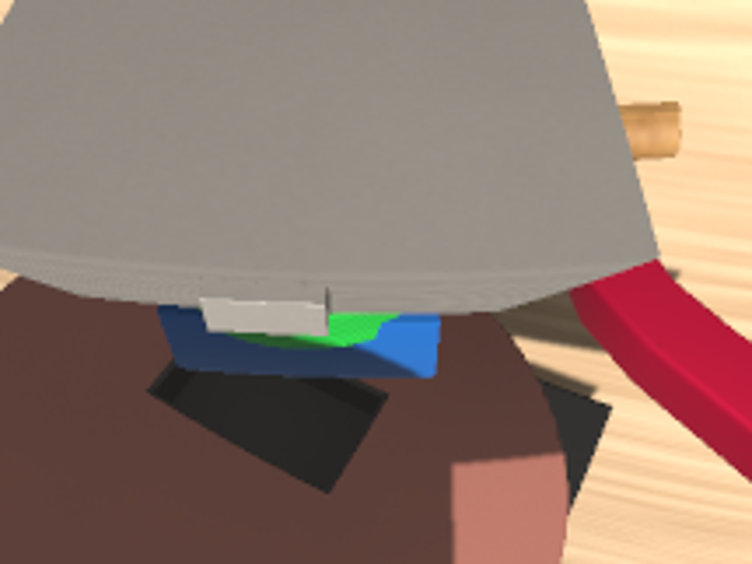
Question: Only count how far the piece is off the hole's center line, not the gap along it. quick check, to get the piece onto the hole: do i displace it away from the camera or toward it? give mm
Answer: away from the camera, 1.9 mm

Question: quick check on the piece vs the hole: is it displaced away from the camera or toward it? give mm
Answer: toward the camera, 1.9 mm

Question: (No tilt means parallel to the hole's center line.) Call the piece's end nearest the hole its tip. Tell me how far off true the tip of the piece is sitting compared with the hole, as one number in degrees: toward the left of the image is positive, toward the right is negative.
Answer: -2°

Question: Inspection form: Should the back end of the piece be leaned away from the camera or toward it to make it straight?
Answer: The back end should be leaned 4° toward the camera.

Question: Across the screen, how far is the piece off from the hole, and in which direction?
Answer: 6.2 mm to the right

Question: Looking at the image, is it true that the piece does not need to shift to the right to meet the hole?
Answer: Yes

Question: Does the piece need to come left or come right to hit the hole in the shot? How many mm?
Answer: Left, 6.2 mm

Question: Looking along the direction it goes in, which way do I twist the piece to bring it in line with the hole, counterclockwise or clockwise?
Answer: Twist it 27° clockwise.
